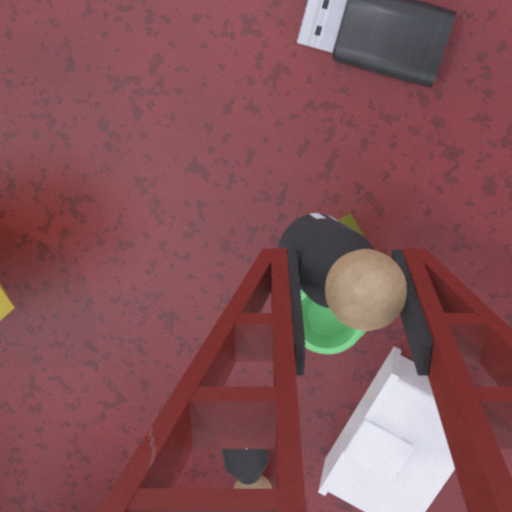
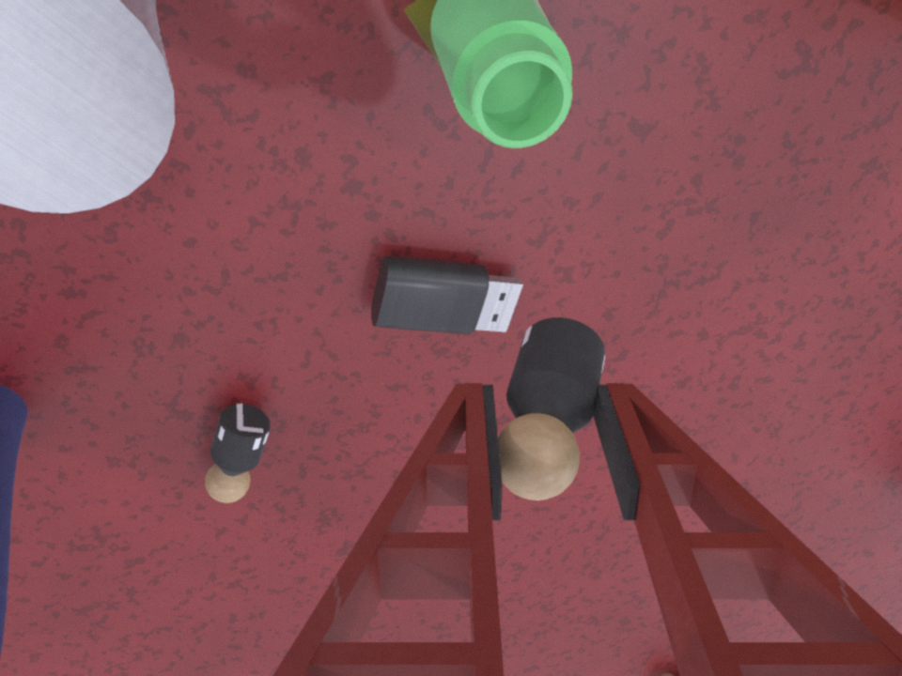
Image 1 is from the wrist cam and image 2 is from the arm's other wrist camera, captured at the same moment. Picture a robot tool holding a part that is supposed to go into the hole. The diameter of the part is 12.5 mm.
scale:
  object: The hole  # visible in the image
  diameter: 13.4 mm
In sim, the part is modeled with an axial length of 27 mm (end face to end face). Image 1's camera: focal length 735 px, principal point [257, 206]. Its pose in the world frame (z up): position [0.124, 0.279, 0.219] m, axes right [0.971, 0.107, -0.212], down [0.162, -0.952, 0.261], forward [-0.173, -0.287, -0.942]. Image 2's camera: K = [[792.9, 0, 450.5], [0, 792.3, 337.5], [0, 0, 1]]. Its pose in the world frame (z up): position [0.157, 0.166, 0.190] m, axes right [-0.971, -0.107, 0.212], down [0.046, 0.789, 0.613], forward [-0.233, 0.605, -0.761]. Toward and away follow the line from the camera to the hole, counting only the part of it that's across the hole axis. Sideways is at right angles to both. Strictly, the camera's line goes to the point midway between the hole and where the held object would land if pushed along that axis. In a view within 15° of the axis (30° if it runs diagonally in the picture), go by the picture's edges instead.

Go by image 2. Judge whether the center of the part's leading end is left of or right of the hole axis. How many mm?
9 mm left
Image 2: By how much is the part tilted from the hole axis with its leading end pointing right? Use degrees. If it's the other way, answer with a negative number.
+22
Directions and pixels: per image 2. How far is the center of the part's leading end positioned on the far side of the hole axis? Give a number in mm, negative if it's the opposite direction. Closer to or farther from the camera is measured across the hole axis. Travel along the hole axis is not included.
+23
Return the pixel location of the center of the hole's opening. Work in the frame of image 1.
[326, 319]
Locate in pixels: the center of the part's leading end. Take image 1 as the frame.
[312, 249]
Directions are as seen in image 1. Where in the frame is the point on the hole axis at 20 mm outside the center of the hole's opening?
[319, 359]
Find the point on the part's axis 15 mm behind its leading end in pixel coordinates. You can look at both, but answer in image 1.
[346, 275]
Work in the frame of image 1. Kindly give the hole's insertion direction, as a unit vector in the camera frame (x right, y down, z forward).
[0.15, -0.23, 0.96]
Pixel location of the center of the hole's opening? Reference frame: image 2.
[522, 102]
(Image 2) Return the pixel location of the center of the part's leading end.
[563, 347]
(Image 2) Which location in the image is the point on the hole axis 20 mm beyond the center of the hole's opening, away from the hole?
[554, 163]
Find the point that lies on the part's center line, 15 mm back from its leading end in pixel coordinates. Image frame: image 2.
[545, 418]
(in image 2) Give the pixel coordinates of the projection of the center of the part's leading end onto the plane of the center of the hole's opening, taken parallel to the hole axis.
[519, 233]
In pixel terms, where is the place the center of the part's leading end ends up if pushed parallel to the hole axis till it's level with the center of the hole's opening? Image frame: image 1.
[324, 206]
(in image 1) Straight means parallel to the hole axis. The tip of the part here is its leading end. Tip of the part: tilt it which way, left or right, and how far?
24° to the right
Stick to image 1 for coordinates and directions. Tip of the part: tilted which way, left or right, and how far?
24° to the left
